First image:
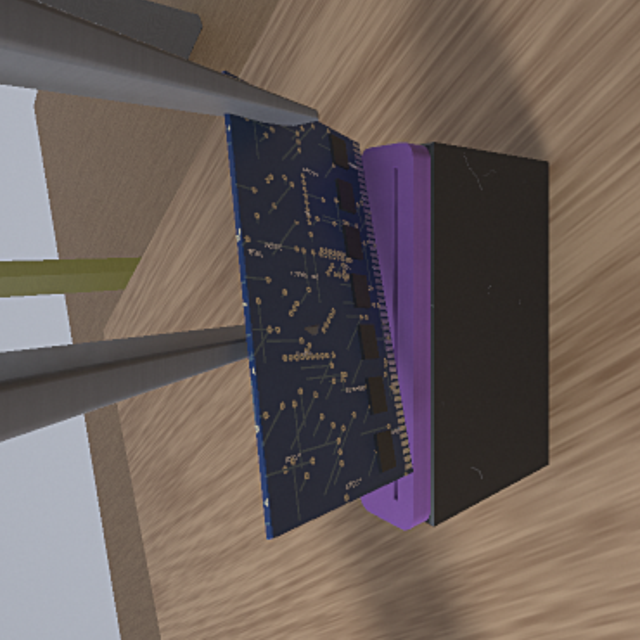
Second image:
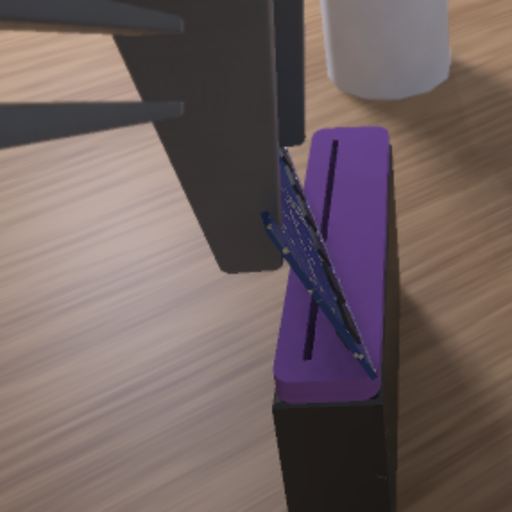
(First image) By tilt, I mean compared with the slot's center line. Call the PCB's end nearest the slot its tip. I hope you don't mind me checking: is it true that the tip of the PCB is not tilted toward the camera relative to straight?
Yes
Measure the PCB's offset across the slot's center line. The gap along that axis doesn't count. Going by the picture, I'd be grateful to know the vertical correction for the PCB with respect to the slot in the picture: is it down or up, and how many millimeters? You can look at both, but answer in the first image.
Down, 11.4 mm
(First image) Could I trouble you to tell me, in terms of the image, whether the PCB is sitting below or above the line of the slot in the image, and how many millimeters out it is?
Above, 11.4 mm
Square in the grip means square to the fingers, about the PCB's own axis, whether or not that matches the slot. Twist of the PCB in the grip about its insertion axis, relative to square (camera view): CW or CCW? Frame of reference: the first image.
CCW
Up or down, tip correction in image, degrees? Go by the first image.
Up 6°
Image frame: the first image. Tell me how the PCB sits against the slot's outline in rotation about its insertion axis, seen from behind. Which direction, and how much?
Counterclockwise, 18 degrees
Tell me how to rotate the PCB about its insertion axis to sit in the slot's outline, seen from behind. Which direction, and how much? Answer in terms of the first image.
Clockwise, 18 degrees
